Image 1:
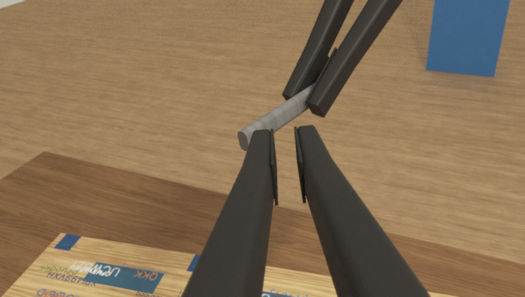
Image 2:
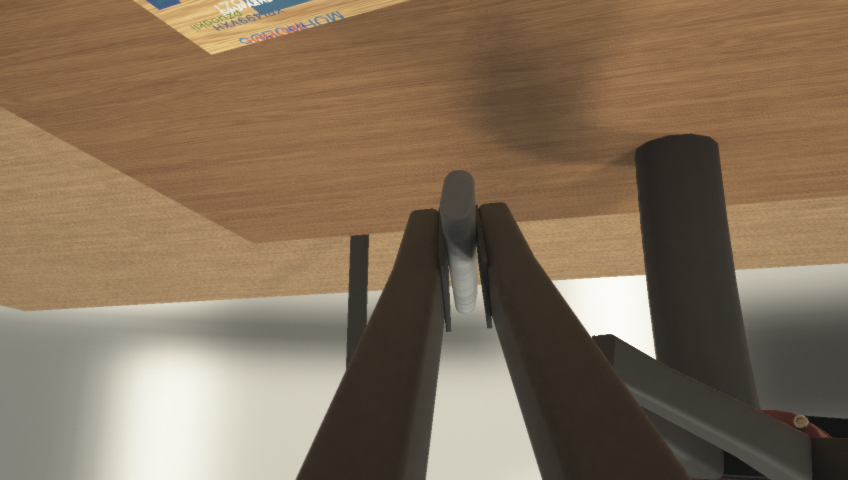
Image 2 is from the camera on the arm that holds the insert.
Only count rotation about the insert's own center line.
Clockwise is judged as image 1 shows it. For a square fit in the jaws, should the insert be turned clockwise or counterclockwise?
clockwise

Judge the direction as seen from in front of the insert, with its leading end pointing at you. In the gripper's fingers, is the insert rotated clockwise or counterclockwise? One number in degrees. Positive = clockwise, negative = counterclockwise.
-14.4

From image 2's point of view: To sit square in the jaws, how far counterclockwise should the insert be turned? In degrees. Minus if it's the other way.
14.4

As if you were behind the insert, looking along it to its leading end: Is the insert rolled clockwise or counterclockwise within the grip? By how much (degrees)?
clockwise, 14.4°
